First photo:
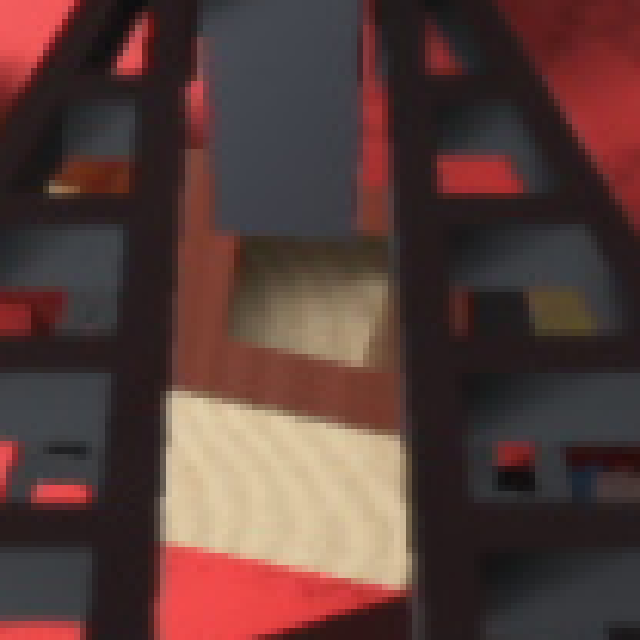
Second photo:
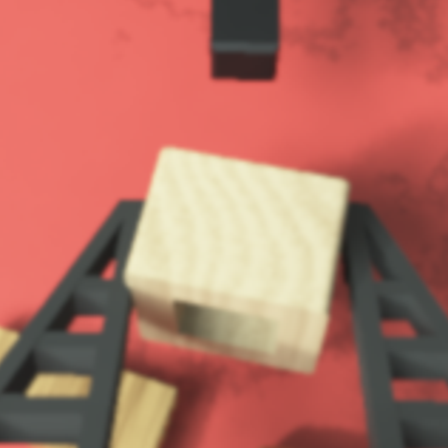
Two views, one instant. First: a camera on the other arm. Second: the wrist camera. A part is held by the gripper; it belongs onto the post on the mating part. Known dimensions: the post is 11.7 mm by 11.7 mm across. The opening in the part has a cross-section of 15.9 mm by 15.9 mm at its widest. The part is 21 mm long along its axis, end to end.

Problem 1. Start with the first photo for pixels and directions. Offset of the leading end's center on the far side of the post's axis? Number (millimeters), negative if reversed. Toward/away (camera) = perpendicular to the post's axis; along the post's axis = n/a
7
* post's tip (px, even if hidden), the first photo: (287, 188)
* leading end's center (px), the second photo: (253, 205)
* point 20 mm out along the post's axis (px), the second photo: (242, 176)
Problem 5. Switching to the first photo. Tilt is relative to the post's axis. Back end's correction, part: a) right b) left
a
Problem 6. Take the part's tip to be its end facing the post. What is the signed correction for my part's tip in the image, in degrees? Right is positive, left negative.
-11°
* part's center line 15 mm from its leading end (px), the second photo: (234, 290)
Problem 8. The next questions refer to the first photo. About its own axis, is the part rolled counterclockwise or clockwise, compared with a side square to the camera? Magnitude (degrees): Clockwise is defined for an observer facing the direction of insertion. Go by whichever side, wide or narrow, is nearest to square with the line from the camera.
9 degrees clockwise
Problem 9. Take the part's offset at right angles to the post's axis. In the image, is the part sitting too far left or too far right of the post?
Right
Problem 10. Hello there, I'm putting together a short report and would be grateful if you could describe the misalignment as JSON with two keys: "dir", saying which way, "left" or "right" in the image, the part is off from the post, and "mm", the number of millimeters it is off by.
{"dir": "right", "mm": 2}
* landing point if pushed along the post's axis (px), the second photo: (253, 89)
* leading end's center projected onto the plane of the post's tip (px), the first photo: (315, 123)
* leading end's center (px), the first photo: (315, 287)
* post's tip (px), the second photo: (243, 67)
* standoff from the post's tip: 22 mm
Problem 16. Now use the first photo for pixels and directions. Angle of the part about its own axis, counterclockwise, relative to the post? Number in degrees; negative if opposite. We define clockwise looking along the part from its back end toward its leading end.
1
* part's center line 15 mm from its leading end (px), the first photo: (284, 390)
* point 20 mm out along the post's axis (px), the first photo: (288, 339)
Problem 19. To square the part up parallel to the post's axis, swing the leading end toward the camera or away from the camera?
toward
